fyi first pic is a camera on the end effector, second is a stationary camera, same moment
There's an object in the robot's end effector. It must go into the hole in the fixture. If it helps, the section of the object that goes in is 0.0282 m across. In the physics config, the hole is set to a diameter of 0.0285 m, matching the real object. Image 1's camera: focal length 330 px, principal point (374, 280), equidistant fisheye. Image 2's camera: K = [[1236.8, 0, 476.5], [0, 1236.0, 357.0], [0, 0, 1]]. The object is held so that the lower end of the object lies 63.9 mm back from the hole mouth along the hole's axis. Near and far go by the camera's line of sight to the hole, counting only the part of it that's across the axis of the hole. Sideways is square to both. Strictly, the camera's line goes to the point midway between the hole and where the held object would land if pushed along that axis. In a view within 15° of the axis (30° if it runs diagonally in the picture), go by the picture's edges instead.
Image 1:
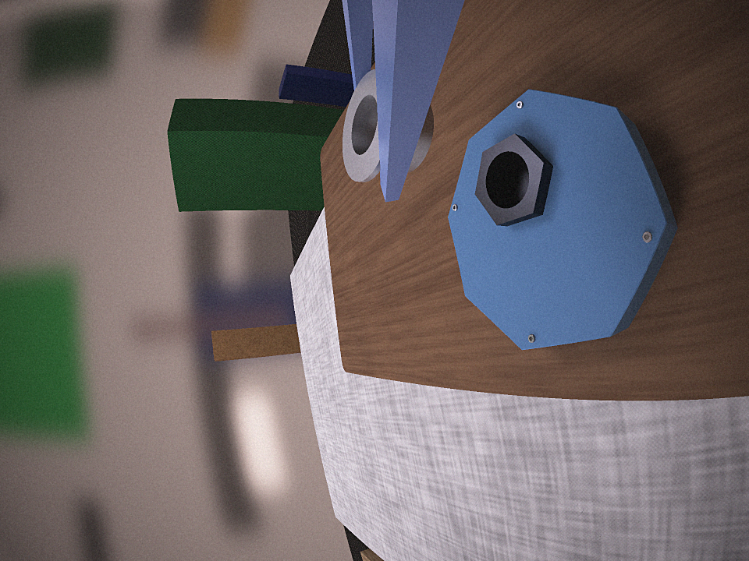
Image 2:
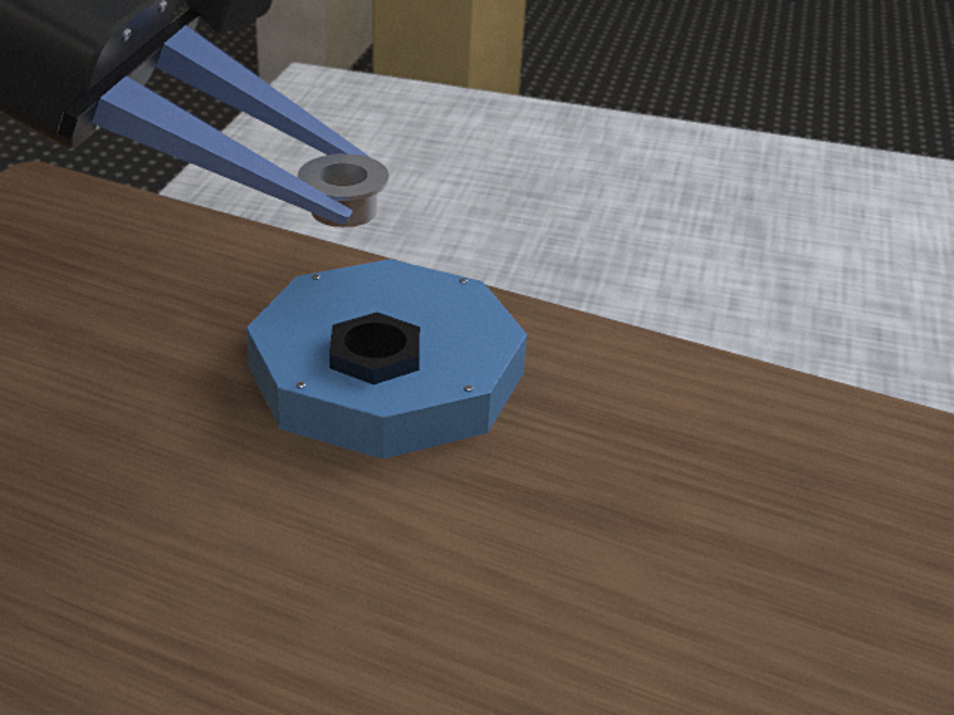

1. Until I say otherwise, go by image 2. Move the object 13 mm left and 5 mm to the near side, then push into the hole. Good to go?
No. That move goes the wrong way. Move the object 13 mm right and 5 mm to the near side. Then push it straight in.
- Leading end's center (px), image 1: (409, 133)
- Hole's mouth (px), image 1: (506, 179)
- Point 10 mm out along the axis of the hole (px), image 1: (492, 176)
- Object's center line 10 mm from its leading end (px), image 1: (384, 128)
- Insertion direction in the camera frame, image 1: [0.89, -0.05, 0.44]
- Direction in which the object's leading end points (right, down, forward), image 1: [0.90, -0.03, 0.44]
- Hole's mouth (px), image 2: (375, 340)
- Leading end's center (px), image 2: (344, 210)
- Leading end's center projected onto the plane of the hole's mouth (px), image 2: (345, 334)
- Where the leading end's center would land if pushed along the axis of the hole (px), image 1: (525, 163)
